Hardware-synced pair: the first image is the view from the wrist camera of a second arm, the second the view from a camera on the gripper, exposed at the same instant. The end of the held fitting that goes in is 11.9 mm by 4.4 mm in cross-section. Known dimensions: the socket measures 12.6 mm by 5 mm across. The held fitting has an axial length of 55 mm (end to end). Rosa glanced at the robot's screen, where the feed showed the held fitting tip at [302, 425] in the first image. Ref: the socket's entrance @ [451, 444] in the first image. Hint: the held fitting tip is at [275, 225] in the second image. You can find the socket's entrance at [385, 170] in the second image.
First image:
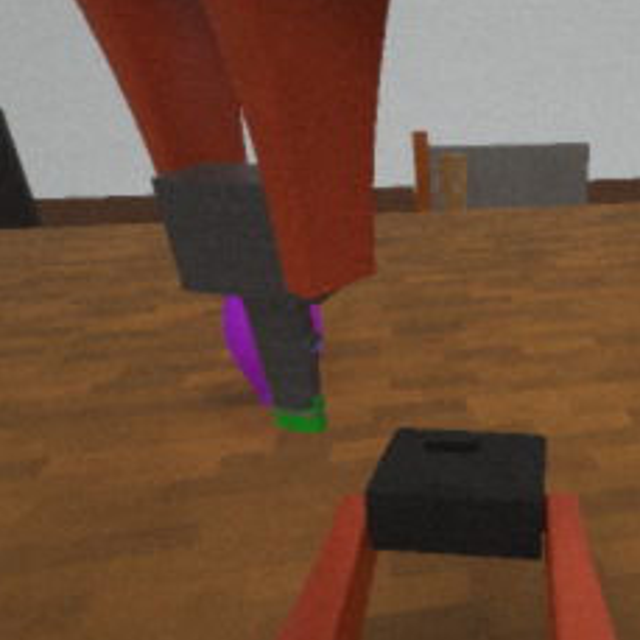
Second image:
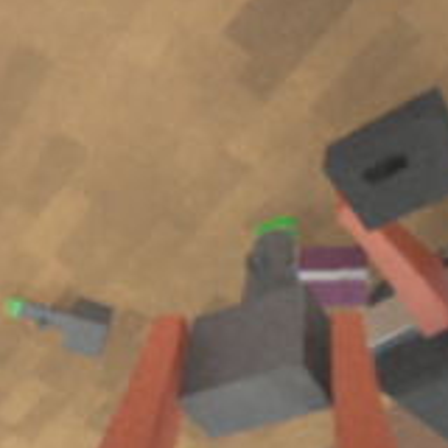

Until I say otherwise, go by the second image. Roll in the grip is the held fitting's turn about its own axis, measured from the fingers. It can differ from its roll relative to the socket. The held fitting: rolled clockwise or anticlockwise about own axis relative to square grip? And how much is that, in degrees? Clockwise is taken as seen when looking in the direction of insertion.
25 degrees anticlockwise
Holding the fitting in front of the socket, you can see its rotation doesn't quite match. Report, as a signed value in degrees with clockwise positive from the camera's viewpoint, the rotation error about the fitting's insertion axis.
+8 degrees
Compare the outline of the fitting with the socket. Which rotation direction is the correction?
Counterclockwise
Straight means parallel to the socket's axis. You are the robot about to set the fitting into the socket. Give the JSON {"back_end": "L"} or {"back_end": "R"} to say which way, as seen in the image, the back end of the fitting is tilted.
{"back_end": "R"}
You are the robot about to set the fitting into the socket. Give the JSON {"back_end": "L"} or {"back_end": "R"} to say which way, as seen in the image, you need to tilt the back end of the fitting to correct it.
{"back_end": "L"}
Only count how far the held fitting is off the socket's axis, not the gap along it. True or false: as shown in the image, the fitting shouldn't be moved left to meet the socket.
True
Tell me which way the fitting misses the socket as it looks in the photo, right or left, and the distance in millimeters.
Left, 27 millimeters
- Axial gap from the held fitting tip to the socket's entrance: 2 mm
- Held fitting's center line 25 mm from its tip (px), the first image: [281, 325]
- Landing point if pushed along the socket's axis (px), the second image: [276, 221]
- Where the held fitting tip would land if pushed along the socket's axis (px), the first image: [303, 433]
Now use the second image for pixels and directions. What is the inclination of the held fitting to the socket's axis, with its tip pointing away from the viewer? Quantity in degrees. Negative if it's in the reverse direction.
-5
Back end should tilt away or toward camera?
toward
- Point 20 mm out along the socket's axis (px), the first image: [448, 360]
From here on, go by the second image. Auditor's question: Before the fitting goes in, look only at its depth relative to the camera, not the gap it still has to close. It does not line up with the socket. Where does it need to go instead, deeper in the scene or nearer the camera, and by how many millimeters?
Nearer the camera, 20 mm
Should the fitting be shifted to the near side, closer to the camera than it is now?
Yes
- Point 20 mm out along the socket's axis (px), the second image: [387, 211]
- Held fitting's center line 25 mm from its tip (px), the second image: [267, 291]
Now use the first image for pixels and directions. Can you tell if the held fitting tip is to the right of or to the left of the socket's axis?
Left
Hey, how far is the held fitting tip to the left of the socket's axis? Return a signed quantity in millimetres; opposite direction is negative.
31
